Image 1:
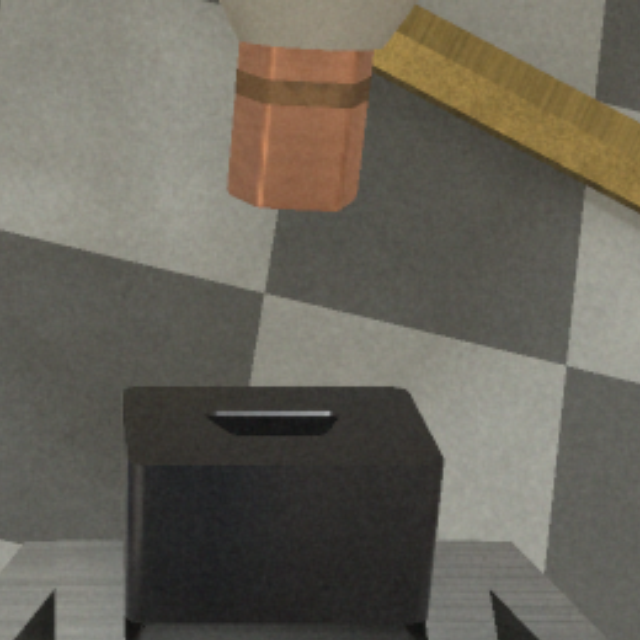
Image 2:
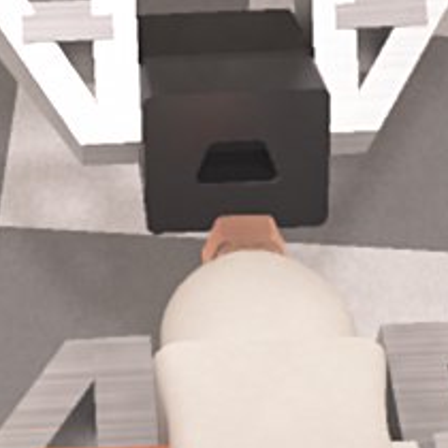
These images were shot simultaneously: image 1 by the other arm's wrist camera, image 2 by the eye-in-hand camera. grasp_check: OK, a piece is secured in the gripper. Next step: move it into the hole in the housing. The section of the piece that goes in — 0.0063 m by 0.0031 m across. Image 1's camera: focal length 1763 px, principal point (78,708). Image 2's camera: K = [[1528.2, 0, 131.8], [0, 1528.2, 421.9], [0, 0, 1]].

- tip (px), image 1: (294,202)
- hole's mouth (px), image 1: (275,423)
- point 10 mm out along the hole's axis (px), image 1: (286,220)
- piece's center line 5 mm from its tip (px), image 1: (305,93)
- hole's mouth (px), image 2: (237,163)
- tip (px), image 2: (244,233)
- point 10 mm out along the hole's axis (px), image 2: (250,212)
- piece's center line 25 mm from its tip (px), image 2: (267,400)
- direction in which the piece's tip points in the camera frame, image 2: [0.01, -0.51, 0.86]
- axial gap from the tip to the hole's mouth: 10.5 mm
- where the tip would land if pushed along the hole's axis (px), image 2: (231,181)
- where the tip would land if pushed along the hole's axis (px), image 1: (282,413)
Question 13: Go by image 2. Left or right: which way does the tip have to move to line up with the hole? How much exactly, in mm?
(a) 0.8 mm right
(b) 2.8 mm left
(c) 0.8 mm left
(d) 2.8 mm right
a
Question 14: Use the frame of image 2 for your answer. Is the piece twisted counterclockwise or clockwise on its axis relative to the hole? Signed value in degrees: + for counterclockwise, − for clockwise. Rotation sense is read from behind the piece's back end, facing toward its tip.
0
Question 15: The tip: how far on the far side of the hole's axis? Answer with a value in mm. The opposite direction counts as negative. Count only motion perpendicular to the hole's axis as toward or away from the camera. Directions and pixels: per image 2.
1.4
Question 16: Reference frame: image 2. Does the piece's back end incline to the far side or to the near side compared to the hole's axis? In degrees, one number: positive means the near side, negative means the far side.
1
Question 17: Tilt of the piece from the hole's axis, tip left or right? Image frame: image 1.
left
